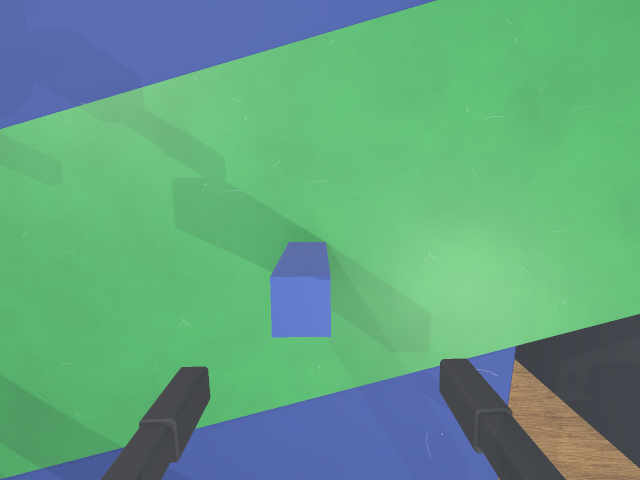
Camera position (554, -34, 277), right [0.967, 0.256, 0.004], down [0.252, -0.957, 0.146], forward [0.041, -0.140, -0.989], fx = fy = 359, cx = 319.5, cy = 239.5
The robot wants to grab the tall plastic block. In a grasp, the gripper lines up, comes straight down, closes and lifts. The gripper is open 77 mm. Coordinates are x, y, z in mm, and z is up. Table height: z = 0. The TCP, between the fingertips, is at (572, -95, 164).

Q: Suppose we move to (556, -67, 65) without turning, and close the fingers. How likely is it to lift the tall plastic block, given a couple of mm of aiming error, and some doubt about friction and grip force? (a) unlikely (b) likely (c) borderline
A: a

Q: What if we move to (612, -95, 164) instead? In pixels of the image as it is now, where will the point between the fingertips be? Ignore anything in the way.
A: (436, 407)

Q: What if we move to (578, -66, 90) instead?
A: (345, 258)

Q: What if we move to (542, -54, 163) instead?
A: (264, 240)

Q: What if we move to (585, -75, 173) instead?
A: (379, 345)

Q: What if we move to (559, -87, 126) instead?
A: (297, 308)

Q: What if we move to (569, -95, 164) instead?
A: (313, 377)
